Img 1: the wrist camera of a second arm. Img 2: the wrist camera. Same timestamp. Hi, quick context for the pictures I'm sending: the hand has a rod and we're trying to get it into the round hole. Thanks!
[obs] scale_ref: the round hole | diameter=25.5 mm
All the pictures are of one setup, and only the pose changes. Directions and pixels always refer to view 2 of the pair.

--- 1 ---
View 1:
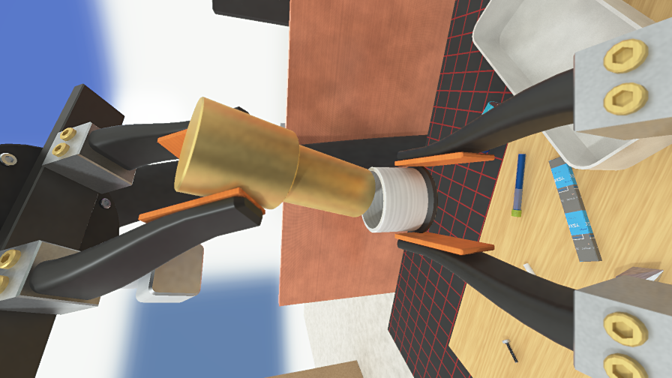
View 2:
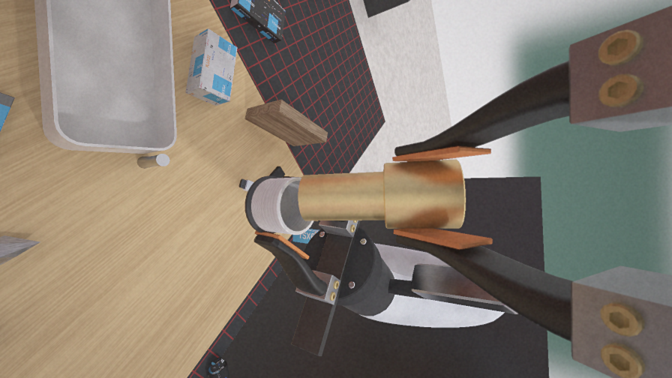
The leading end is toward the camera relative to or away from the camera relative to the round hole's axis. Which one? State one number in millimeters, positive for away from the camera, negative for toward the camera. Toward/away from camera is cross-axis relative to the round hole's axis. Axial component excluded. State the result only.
-0.7
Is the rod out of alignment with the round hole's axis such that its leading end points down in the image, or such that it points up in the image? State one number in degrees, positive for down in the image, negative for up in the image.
2
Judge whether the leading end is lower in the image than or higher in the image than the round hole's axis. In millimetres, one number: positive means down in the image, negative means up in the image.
-4.0
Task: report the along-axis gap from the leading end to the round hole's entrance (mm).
5.3 mm

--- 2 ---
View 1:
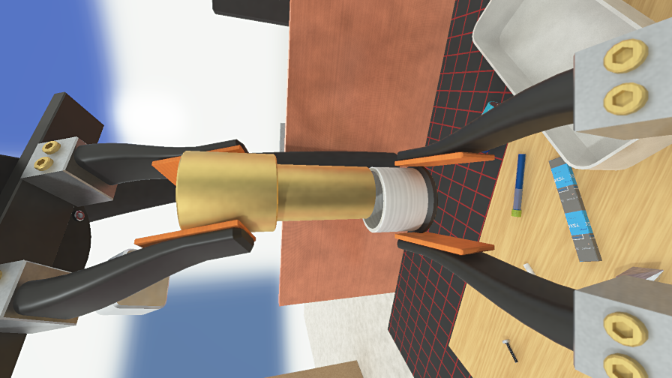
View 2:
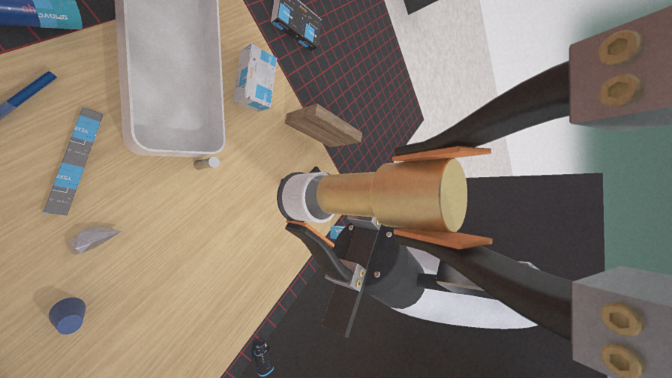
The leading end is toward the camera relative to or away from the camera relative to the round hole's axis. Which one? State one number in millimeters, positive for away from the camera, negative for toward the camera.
3.0
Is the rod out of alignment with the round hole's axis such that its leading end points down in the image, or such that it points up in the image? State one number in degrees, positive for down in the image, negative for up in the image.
-1
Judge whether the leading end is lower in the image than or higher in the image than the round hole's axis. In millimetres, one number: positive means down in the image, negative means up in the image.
-1.8
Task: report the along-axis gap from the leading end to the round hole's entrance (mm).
3.7 mm
